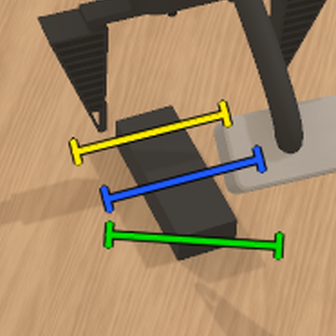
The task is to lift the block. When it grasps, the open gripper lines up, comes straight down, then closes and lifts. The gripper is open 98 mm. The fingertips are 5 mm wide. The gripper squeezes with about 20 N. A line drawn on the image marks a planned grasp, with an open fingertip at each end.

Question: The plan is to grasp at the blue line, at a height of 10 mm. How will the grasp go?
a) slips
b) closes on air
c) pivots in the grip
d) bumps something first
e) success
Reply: e
